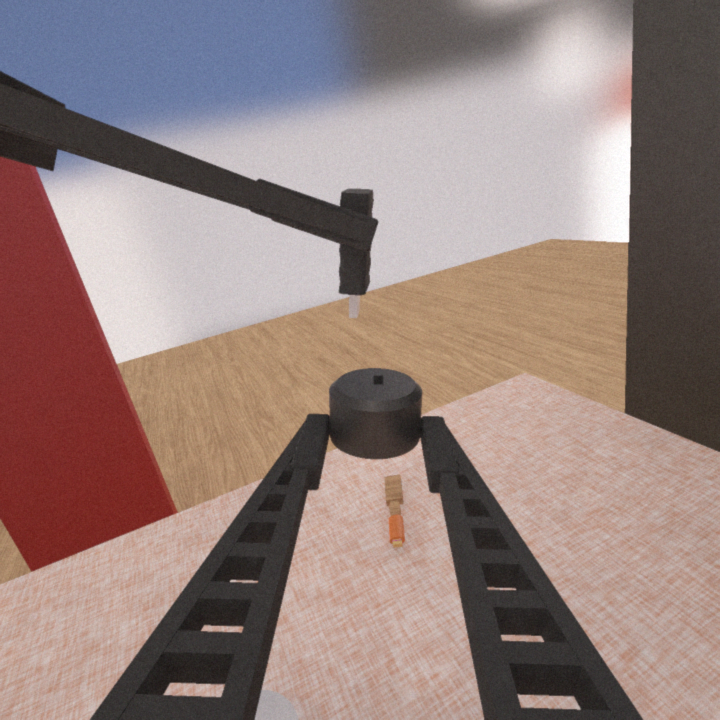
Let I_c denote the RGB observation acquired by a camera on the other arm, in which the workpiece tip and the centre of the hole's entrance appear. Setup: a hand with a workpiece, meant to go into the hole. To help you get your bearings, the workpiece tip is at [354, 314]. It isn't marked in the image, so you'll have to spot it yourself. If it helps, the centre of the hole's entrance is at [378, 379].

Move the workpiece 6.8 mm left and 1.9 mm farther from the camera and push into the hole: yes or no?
No. That move goes the wrong way. Tilt the workpiece's tail end 3 degrees farther from the camera, pivoting on its tip. Twist it 5 degrees counterclockwise, as seen from its tail end. Move the workpiece 6.8 mm right and 1.9 mm farther from the camera. Then slide it straight in.
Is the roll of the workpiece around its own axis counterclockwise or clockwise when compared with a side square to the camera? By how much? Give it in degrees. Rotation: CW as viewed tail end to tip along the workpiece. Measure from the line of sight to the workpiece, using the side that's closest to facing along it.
7 degrees clockwise
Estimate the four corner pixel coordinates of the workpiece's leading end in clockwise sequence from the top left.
[351, 311], [359, 311], [356, 318], [348, 317]
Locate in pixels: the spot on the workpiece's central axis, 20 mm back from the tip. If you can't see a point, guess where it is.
[356, 236]
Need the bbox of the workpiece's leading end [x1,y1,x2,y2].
[348, 311, 359, 318]
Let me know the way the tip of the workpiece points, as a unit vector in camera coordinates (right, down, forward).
[-0.04, 0.91, 0.41]
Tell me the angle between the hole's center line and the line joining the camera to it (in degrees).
66
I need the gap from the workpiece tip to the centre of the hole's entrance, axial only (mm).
19.3
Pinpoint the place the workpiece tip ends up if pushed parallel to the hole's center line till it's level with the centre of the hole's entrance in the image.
[354, 382]
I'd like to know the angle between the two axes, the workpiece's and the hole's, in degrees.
4
